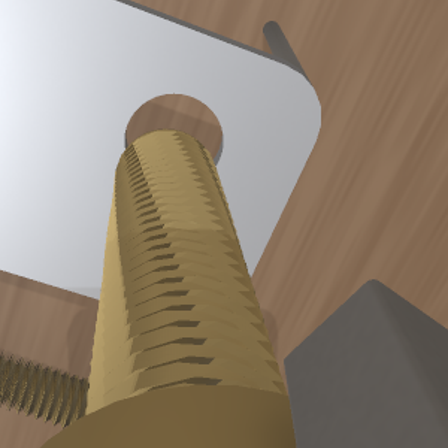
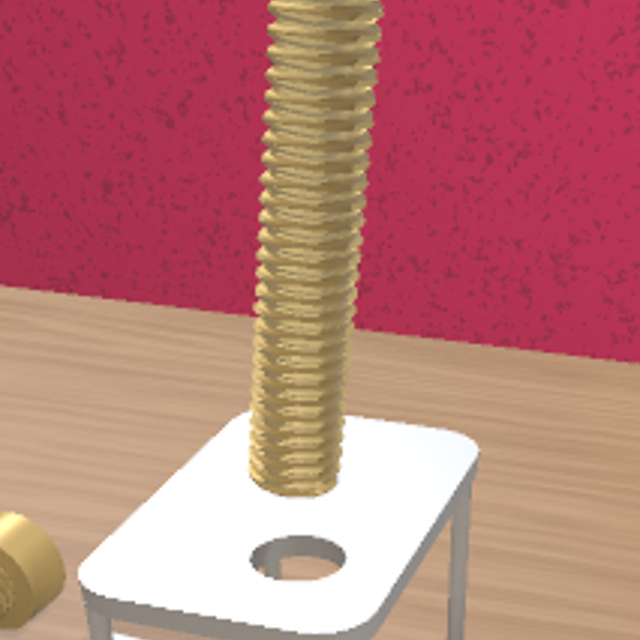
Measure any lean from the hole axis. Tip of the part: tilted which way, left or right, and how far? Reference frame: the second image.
6° to the left
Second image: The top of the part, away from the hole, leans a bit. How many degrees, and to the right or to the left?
6° to the right
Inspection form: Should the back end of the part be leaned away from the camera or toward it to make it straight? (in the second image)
The back end should be leaned 3° away from the camera.
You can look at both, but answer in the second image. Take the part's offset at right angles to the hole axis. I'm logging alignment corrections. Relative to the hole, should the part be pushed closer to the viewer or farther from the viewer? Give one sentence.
It should be pushed closer to the viewer.
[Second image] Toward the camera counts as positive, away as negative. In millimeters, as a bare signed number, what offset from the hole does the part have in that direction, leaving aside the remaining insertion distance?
-1.5
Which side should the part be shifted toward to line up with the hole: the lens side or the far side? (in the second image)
the lens side
